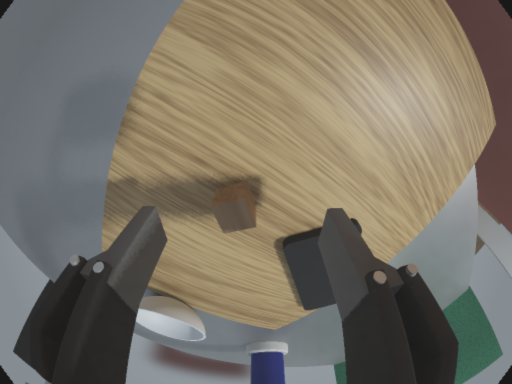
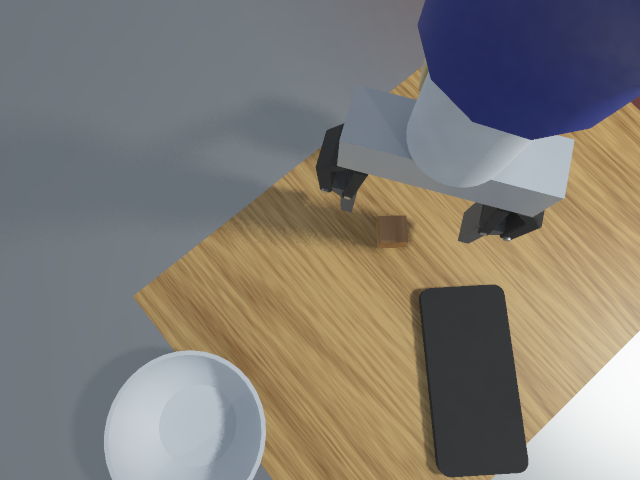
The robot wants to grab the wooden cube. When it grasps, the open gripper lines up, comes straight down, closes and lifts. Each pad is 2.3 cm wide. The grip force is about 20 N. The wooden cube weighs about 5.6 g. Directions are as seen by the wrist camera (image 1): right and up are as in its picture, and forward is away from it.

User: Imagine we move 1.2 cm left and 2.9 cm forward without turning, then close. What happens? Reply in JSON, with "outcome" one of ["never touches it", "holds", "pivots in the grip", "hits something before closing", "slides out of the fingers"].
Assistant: {"outcome": "holds"}
